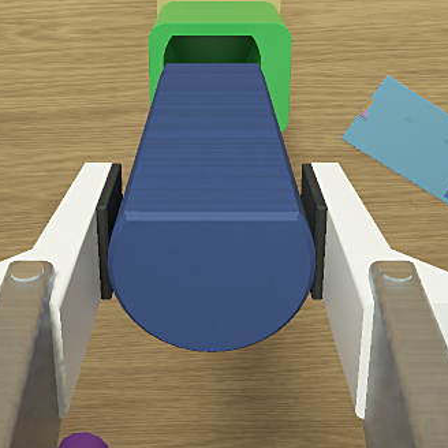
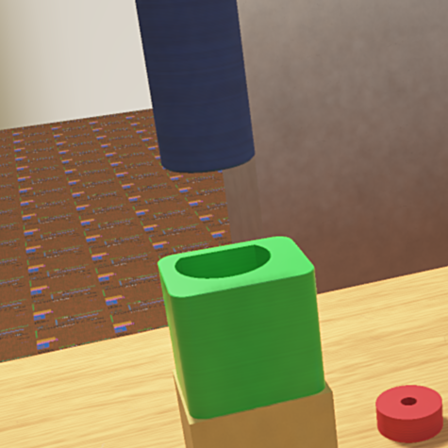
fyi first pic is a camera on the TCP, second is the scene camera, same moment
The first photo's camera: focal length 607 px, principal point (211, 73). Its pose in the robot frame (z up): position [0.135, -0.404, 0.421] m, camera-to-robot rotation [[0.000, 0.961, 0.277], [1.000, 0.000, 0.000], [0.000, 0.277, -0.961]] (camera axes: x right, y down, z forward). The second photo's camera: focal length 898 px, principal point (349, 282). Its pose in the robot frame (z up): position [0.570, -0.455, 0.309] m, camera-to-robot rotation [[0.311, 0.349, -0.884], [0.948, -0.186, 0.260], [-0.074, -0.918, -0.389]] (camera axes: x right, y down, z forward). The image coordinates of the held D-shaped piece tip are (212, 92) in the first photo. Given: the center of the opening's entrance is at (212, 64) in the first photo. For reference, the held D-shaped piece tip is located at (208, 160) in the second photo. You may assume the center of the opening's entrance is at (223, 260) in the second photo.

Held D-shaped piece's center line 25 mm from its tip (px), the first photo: (212, 116)
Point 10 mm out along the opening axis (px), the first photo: (212, 70)
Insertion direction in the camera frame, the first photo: [0.00, -0.28, 0.96]
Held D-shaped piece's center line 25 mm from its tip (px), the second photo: (200, 101)
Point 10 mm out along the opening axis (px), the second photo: (220, 238)
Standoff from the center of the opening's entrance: 44.2 mm
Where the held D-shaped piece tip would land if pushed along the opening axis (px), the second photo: (222, 259)
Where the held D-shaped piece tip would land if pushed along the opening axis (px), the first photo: (212, 61)

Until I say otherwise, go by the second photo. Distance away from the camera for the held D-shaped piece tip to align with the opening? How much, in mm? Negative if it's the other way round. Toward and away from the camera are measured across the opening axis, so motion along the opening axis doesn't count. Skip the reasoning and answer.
-1.4

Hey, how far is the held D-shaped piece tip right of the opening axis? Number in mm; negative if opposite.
-0.2

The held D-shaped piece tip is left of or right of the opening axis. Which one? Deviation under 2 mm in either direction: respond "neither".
neither

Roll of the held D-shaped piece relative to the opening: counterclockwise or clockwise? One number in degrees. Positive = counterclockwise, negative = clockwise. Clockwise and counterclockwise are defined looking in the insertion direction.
0

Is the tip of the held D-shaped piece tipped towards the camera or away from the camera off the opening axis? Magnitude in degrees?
0 degrees

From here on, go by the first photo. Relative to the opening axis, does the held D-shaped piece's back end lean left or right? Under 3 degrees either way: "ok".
ok

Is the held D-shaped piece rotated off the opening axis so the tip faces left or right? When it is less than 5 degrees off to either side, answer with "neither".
neither
